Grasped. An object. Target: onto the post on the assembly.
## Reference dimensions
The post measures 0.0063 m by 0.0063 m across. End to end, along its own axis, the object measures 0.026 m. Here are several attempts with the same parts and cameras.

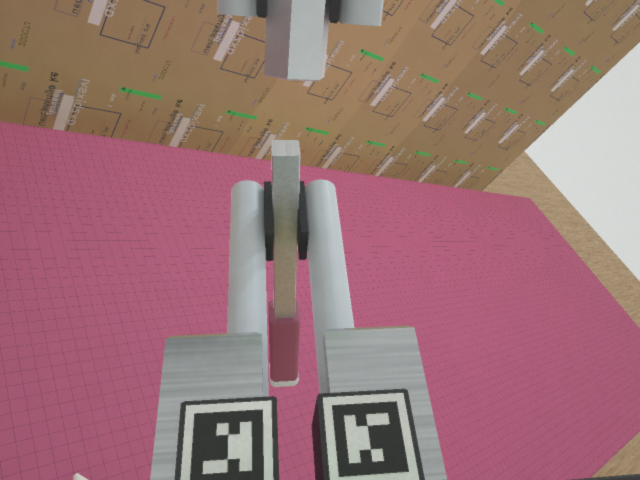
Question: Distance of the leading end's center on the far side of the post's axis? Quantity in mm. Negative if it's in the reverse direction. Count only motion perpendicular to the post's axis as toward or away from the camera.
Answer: 3.2
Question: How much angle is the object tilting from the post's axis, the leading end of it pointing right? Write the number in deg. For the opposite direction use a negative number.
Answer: -3
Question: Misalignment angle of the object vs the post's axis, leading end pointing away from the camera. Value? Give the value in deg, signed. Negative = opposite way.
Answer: -19
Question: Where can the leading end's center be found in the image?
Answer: [294, 76]
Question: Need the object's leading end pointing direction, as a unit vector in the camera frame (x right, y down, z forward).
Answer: [-0.09, 0.91, 0.42]

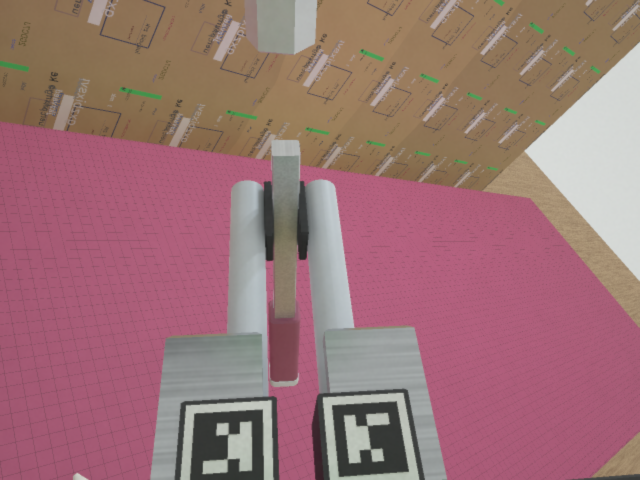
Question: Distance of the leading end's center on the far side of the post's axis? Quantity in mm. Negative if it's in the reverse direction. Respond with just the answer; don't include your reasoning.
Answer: -0.7
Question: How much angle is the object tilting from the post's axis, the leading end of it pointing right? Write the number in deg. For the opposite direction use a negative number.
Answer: 0
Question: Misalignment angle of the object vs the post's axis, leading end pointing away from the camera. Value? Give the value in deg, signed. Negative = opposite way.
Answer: 0
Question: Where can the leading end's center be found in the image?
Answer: [280, 41]
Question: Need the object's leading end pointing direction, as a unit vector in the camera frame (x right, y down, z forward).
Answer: [-0.05, 0.72, 0.69]

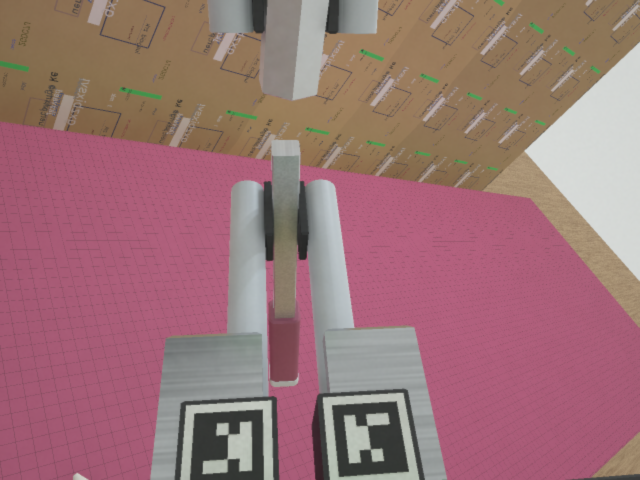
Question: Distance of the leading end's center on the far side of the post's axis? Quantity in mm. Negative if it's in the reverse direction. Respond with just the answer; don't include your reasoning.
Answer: 3.1
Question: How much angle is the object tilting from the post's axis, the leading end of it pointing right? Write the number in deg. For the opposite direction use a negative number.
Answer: -4
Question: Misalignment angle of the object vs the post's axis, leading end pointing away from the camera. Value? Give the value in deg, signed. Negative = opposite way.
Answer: -4
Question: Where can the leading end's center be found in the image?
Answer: [287, 88]
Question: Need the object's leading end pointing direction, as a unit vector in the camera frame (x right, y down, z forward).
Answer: [-0.13, 0.77, 0.63]
